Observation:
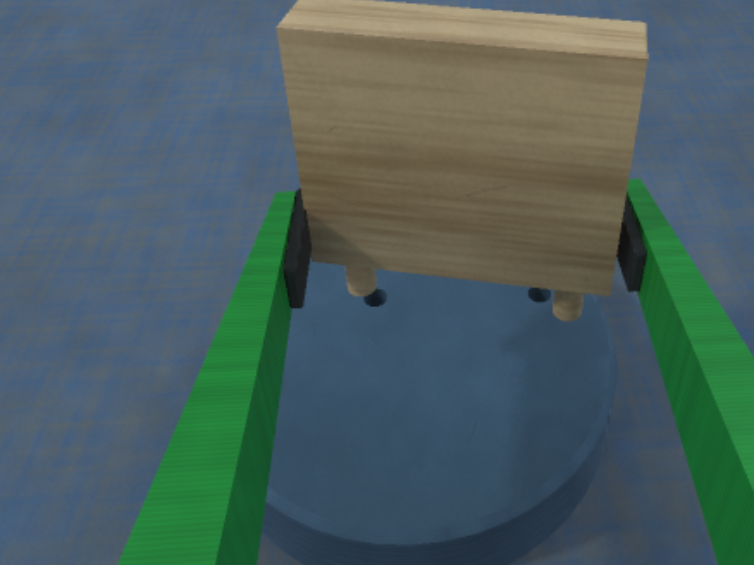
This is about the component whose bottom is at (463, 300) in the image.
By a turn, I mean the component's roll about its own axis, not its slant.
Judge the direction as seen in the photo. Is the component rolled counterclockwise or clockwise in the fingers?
Clockwise

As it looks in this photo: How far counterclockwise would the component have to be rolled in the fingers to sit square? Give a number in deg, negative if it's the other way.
13

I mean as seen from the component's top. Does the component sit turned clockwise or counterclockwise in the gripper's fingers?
Clockwise
